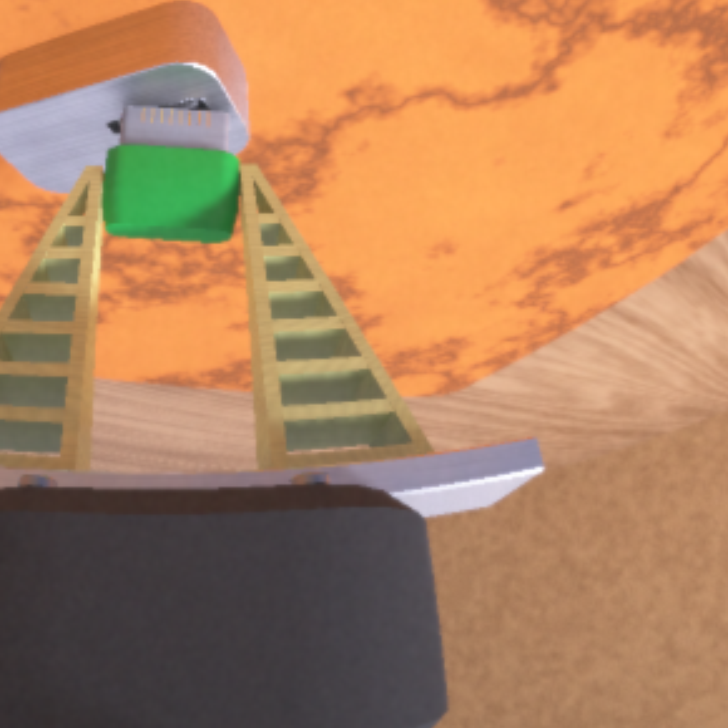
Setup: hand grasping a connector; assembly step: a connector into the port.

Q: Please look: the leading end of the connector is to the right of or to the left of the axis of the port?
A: right
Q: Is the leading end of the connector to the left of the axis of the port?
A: no
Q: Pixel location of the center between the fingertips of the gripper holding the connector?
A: (171, 173)
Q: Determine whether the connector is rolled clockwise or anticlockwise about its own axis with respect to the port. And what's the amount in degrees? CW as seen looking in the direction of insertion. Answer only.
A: clockwise, 26°
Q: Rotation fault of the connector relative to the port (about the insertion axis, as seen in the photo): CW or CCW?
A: CW
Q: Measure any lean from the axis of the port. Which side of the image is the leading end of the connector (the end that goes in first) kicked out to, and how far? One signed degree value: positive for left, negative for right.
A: -2°
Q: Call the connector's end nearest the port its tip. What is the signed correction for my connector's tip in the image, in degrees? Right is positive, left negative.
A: -2°
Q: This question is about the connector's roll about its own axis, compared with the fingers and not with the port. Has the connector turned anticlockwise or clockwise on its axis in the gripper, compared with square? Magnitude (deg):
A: clockwise, 2°
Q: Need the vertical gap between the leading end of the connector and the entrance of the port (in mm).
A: 0.8 mm
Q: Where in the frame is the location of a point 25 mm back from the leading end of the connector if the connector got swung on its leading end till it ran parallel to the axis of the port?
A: (173, 213)
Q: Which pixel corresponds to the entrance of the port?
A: (156, 117)
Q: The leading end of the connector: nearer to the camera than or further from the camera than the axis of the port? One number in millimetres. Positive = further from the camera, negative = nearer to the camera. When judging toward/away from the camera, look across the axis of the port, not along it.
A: -2.6
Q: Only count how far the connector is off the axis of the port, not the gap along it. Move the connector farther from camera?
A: Yes
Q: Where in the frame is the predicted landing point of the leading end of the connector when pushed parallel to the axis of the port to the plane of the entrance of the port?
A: (176, 110)
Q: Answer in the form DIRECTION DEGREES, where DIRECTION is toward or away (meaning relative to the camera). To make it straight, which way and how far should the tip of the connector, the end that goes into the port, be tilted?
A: away 10
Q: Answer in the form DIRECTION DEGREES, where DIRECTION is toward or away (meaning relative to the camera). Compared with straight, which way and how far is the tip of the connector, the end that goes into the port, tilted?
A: toward 10
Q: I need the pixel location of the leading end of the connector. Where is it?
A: (176, 113)
